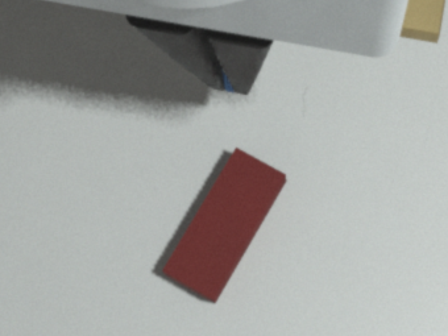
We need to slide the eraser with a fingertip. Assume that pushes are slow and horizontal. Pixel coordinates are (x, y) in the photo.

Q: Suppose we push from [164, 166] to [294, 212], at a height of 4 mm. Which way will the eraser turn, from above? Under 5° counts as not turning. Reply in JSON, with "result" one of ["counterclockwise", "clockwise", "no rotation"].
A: {"result": "clockwise"}
